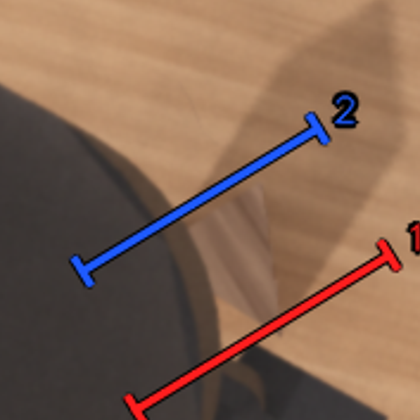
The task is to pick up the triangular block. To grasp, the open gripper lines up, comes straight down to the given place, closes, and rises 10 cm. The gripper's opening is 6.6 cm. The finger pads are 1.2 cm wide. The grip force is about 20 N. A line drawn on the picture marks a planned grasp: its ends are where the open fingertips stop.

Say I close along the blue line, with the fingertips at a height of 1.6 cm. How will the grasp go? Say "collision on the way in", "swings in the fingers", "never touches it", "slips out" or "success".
success
